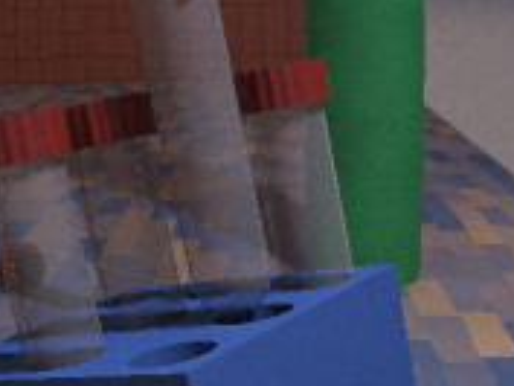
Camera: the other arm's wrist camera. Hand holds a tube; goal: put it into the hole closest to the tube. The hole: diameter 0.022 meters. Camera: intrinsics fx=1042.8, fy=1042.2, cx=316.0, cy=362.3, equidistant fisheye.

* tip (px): [239, 314]
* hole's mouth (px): [253, 314]
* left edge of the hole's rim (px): [212, 322]
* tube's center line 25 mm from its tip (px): [219, 222]
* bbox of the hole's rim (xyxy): [212, 303, 293, 325]
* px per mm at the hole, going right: 3.8
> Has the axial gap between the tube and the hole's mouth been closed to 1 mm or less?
yes
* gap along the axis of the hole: 0.02 cm
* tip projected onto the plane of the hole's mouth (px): [239, 314]
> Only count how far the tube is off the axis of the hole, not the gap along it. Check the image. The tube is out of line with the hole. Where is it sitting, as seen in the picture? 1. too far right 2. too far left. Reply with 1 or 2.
2
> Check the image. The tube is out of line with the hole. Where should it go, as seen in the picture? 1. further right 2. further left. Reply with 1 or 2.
1
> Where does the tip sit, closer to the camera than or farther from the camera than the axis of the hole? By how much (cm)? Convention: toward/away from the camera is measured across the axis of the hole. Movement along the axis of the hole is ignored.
Unclear from this view: probably between 1.20 cm closer and 0.50 cm farther. I'd look again from closer, or from another side.
